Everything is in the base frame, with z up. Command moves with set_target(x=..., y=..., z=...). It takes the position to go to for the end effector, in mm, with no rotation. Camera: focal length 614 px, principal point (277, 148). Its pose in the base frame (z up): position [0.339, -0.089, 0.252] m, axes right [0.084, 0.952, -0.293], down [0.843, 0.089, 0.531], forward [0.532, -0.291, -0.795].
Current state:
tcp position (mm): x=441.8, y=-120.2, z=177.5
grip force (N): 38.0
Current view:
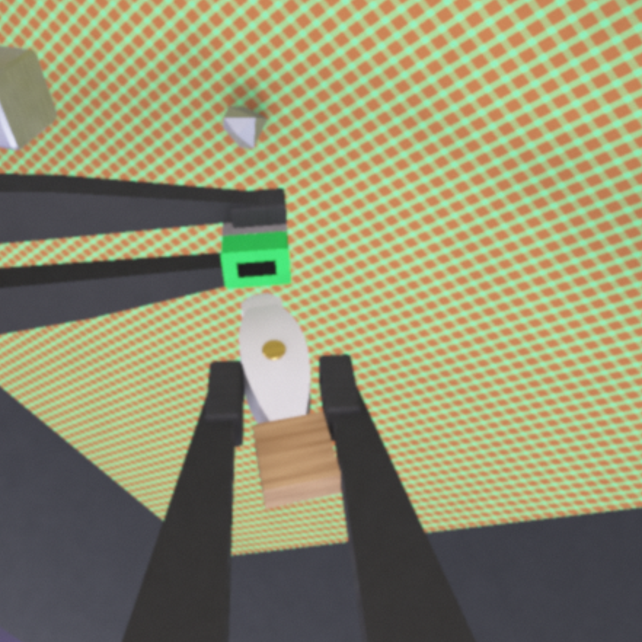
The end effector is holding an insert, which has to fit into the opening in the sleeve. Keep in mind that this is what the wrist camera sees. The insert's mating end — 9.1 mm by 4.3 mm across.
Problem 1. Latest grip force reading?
38.0 N
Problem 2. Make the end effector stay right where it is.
set_target(x=441.8, y=-120.2, z=177.5)
